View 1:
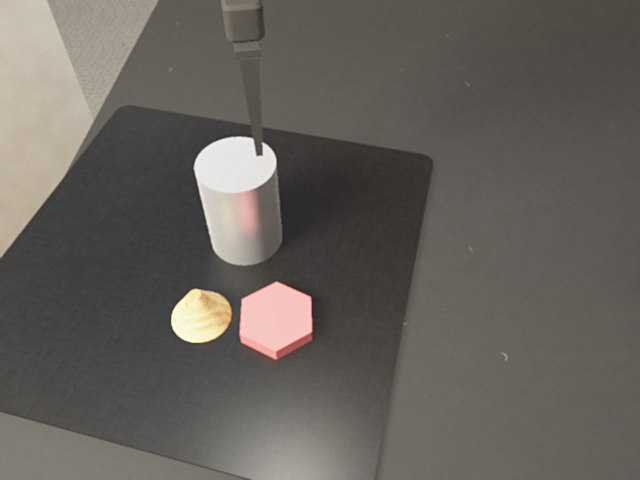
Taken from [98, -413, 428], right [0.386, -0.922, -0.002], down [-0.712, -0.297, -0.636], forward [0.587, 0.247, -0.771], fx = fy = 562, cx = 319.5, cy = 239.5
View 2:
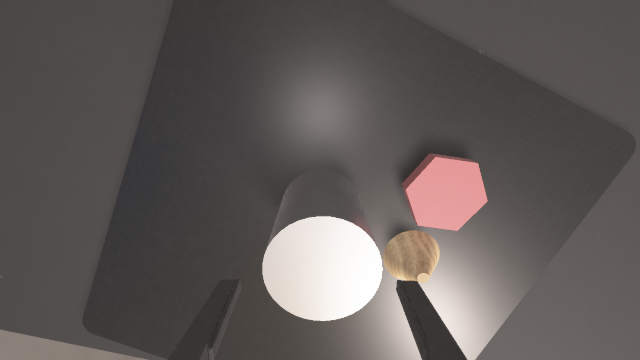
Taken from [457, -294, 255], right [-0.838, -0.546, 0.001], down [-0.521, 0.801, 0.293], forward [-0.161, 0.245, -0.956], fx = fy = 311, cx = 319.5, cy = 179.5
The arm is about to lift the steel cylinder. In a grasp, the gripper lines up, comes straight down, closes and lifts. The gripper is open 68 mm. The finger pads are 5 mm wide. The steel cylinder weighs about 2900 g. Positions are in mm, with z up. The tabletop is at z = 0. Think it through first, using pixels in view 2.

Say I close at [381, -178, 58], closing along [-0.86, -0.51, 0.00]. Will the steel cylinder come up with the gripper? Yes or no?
Open fingertips: [274, 279] and [366, 283]
Their height above the table: 58 mm
Way in: clear.
The fingers overlap it by 40 mm from their tips.
They meet a corner or a slope.
That's too steep for friction to hold.
Answer: No
